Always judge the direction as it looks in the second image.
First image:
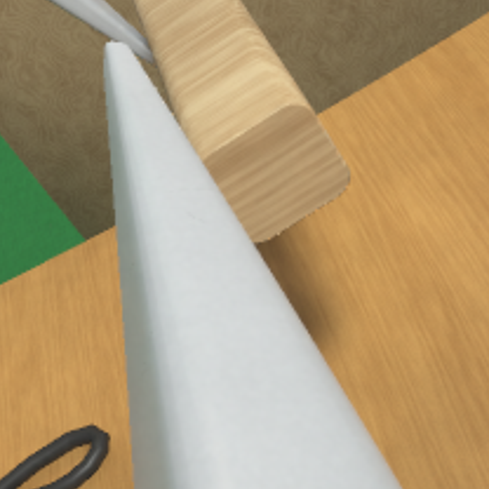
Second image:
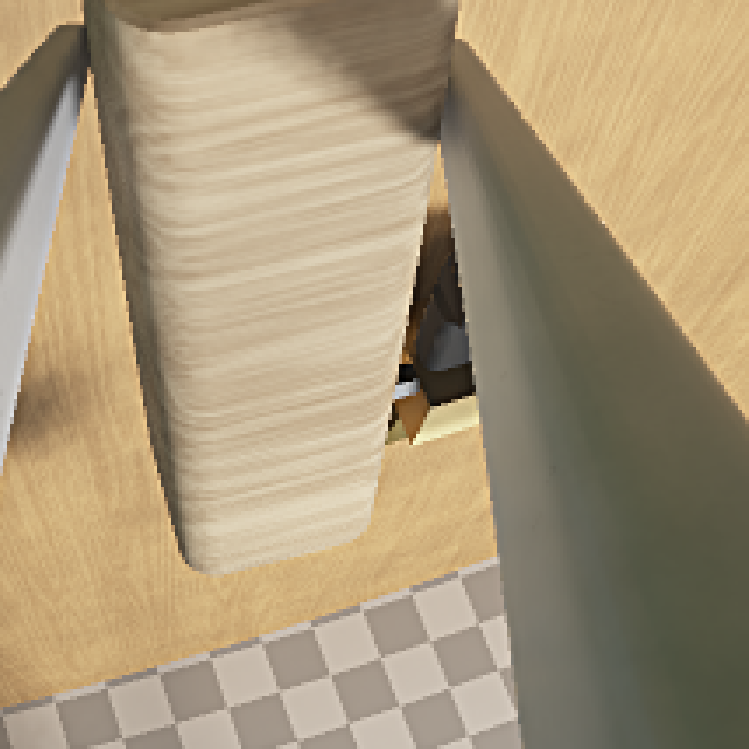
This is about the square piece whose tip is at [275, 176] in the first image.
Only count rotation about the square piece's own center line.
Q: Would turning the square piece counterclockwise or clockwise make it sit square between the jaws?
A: Clockwise
